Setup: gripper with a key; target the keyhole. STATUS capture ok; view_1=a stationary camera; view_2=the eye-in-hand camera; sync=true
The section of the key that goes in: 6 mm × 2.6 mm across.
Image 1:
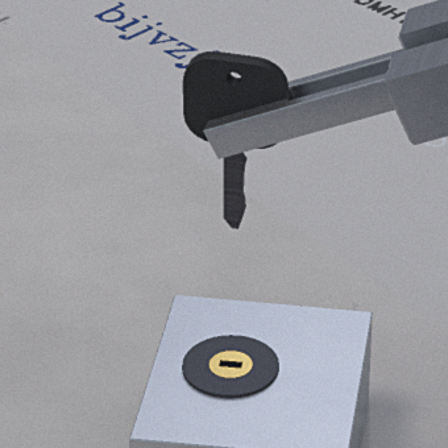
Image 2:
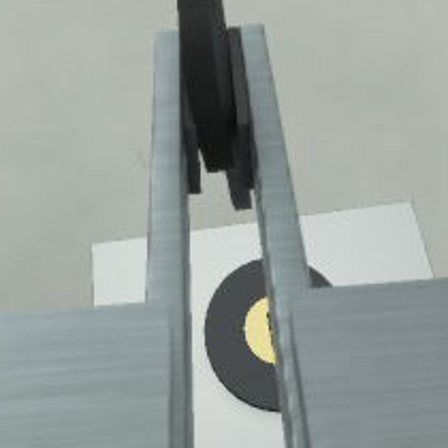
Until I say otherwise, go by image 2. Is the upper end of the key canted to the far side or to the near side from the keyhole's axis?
Near side
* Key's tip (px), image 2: [243, 204]
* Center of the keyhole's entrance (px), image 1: [230, 364]
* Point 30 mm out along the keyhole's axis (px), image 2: [279, 251]
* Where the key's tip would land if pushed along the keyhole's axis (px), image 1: [235, 379]
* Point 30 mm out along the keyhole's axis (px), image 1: [230, 276]
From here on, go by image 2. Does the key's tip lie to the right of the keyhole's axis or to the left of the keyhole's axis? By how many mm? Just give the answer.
Left, 6 mm
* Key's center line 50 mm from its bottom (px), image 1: [235, 72]
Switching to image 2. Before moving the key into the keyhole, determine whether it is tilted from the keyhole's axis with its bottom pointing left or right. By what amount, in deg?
Right, 6 deg
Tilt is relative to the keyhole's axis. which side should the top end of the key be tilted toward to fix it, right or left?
right
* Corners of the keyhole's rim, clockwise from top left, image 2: [266, 312], [282, 310], [288, 346], [272, 348]
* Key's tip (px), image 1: [235, 225]
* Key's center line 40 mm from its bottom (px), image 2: [208, 48]
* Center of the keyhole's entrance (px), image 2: [277, 329]
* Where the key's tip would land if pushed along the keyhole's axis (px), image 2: [245, 347]
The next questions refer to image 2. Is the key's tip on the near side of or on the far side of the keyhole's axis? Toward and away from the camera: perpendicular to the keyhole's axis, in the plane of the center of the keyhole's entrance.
Near side
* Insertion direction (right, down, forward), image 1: [-0.05, 0.86, 0.51]
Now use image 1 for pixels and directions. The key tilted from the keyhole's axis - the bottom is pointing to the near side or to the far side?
Far side
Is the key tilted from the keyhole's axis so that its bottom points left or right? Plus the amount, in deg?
0 deg
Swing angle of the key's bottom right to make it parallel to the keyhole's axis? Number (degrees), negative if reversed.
0
